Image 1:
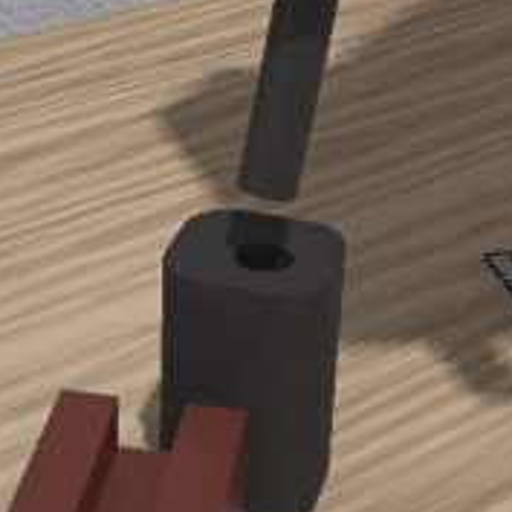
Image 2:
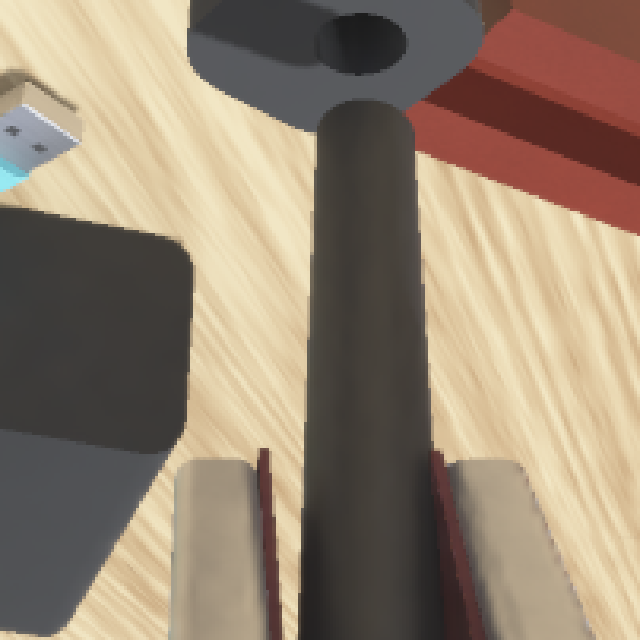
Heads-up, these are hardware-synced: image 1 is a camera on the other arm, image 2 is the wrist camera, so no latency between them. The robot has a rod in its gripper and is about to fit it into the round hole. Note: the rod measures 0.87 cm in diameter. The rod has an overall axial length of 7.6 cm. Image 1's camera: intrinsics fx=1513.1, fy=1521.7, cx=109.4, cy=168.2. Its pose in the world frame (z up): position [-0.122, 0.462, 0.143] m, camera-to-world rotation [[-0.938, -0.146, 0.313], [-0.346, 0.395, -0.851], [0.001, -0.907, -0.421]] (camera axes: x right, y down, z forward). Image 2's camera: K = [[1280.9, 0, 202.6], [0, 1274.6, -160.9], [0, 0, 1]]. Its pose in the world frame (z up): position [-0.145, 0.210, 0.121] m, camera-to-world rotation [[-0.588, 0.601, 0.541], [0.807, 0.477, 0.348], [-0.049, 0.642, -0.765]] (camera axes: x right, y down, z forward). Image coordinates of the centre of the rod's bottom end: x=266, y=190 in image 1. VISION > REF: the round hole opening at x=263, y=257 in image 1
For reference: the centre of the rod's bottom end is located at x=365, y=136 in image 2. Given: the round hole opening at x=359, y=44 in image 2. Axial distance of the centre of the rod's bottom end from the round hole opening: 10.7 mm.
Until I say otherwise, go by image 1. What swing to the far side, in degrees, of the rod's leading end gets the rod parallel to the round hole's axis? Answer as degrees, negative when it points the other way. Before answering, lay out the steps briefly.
If it were straight, the rod would be seen about 64° from end-on
It's seen about 72° from end-on
Its rear end leans 72 - 64 = 8° to the far side, so its leading end points to the near side
Answer: 8

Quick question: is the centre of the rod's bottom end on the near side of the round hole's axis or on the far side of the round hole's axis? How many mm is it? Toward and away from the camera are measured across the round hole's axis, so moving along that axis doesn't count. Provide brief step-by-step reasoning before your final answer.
Image 1: leading end at x=266, y=190, round hole at x=263, y=257
Image 2: leading end at x=365, y=136, round hole at x=359, y=44
Let g be the gap along the axis, d the offset away from image 1's camera, and s the offset to the right in image 1
s ≈ 0.0 mm
In image 1 it looks 9.5 mm out along the axis: 0.88 g + 0.47 d = 9.5
In image 2 it looks 0.0 mm across the axis (right is positive): -0.87 d + 0.49 s = 0.0
Solving: g = 10.8 mm, d = 0.0 mm
Answer: 0.0 mm

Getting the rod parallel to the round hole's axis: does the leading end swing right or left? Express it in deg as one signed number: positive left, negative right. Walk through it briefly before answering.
Leading end at x=266, y=190
20 mm back along its center line: x=295, y=54
If it were straight, that would be at x=272, y=56
The difference has a component of 22.2 px right
At about 7.37 px/mm, that's 22.2 / 7.37 = 3.0 mm
Its rear end leans asin(3.0 / 20) = 9° that way, so its leading end points left
Answer: -9
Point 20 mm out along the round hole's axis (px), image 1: x=269, y=129
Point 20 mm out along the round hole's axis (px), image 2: x=370, y=228
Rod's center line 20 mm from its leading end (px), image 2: x=367, y=320
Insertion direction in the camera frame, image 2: [0.05, -0.64, 0.77]
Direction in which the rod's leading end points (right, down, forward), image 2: [0.10, -0.49, 0.87]
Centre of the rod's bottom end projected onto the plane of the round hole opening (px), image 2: x=359, y=44
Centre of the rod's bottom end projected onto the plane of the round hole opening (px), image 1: x=263, y=257
